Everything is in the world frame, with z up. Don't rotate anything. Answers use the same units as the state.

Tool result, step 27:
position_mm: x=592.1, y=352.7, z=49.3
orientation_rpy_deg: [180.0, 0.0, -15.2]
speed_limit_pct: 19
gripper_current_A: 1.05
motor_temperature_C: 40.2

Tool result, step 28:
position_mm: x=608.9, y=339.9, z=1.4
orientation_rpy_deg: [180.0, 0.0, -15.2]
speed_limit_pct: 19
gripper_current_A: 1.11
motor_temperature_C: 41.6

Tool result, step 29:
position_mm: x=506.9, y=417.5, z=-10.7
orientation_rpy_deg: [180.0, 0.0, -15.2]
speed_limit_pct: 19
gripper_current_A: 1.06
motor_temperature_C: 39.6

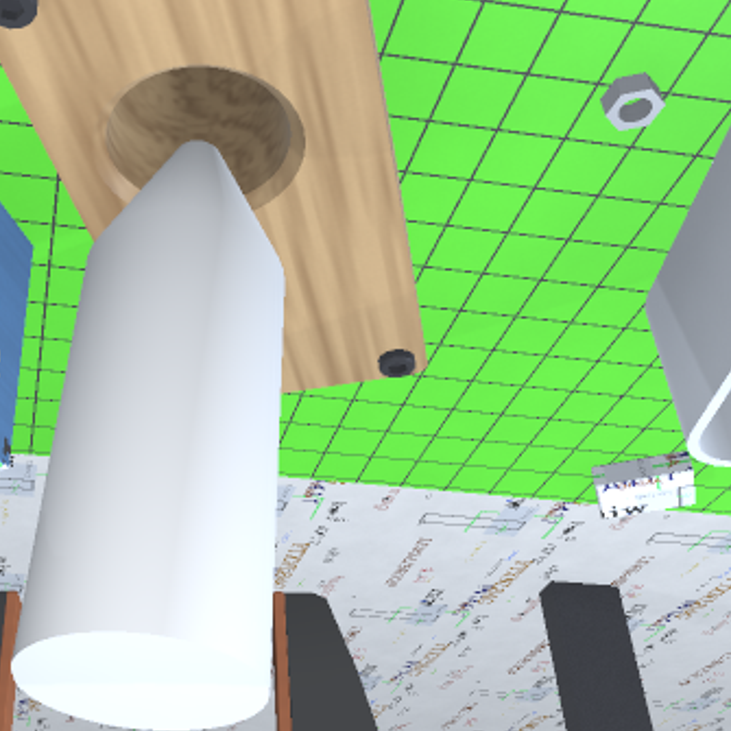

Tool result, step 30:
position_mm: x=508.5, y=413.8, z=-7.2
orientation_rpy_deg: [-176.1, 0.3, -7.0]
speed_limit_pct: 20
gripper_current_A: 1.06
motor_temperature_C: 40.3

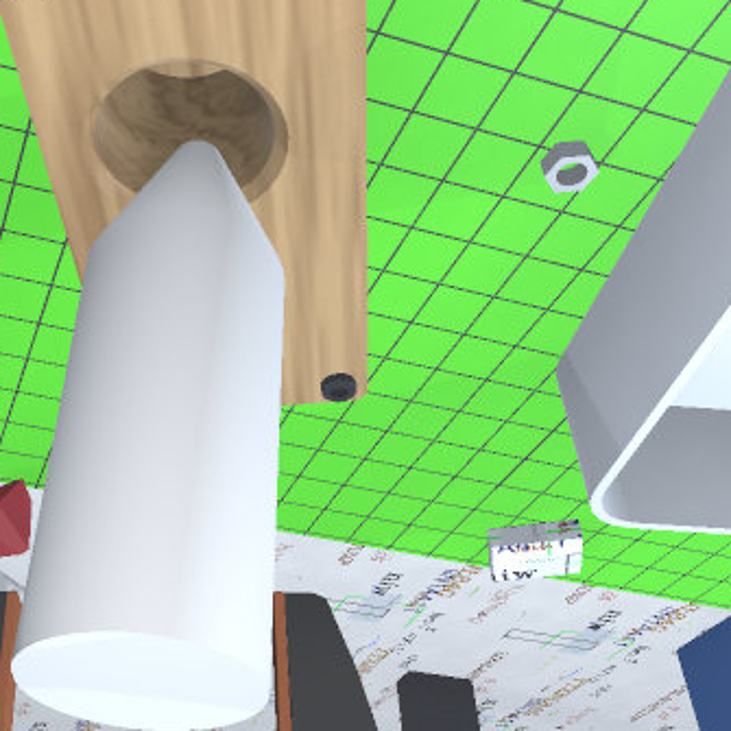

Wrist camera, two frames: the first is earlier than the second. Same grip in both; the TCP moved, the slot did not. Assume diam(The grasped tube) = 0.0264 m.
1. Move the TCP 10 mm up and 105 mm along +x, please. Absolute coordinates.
x=613.5, y=413.8, z=2.8
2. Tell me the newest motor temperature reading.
40.3 C
